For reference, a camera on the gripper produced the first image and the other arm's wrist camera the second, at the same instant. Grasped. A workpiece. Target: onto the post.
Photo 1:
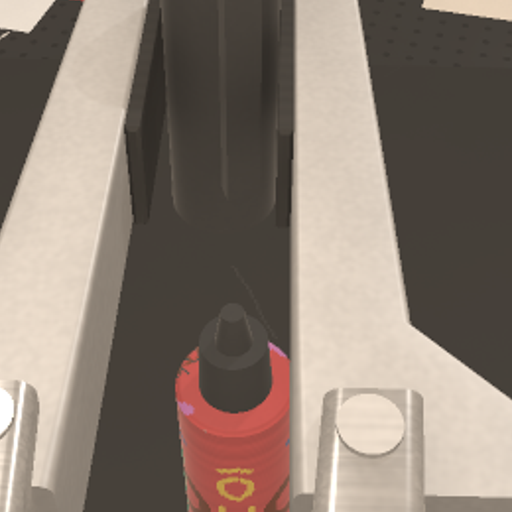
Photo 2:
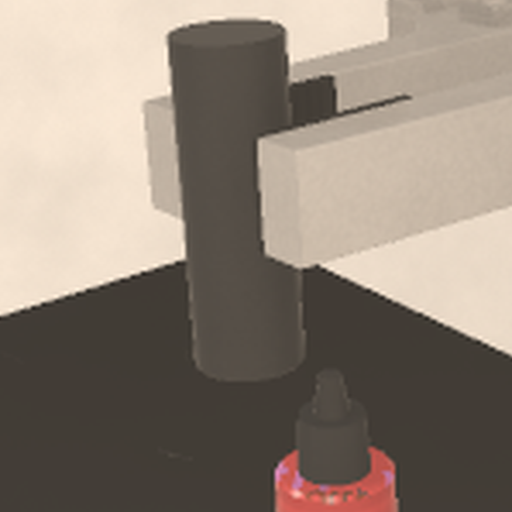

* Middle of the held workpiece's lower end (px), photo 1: (224, 196)
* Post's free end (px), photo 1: (232, 312)
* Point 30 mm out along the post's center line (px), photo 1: (223, 122)
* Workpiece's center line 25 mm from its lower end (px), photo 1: (221, 38)
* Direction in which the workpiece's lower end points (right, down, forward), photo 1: [-0.02, 0.79, 0.61]
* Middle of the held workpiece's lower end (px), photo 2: (250, 359)
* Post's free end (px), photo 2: (329, 373)
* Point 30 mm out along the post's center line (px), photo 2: (317, 144)
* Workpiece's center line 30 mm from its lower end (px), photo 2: (231, 114)
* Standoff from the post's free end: 6.7 mm
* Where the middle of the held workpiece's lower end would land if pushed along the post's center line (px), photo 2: (253, 410)
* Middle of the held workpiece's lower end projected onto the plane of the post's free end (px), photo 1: (226, 233)
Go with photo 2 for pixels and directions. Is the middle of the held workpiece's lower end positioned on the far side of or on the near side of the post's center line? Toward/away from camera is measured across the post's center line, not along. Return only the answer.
Near side
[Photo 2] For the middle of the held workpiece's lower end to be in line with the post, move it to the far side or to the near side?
Far side
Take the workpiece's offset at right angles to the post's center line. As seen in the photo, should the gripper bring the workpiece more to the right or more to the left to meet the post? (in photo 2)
It should bring it more to the right.
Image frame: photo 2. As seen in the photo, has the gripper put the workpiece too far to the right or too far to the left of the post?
It has put it too far to the left.
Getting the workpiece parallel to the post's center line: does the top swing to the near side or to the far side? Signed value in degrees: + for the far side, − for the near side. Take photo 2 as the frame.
-2
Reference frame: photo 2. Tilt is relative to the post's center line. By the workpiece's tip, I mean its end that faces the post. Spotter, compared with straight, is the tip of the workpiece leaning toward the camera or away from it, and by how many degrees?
Toward the camera, 2°
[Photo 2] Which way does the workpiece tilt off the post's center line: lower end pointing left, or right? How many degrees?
0°
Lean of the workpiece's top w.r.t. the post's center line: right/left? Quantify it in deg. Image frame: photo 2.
0°
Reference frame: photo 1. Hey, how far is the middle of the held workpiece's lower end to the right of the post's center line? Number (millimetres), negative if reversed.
-0.3
